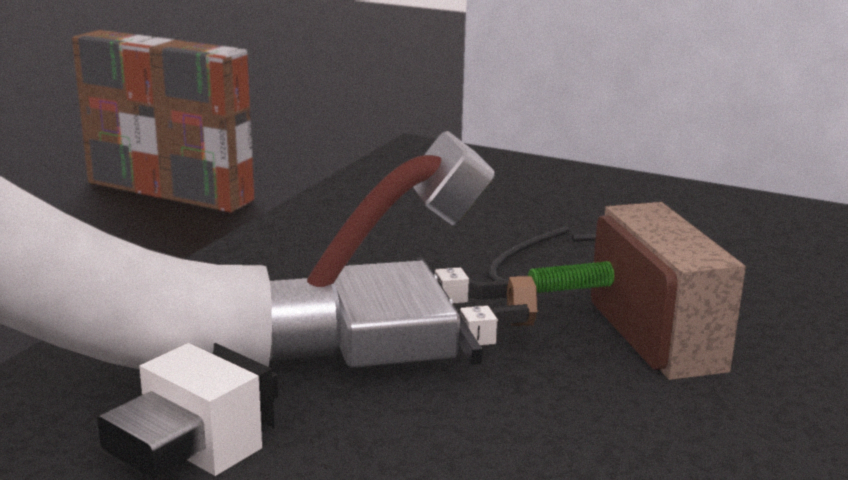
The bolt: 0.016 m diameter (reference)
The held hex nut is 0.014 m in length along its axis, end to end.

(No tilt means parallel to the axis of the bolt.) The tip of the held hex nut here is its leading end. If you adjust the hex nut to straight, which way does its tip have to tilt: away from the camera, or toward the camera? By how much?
Away from the camera, 9 degrees
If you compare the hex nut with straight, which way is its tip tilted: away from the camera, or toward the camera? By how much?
Toward the camera, 9 degrees
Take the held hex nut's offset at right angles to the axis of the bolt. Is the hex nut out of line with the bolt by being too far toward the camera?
Yes
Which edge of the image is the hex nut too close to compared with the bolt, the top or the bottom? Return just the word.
bottom
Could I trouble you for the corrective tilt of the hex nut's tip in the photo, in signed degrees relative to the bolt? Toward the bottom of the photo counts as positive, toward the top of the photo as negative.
-4°
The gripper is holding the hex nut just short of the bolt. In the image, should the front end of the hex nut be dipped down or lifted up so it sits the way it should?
up
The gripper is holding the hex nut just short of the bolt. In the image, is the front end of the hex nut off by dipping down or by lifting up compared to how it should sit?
down
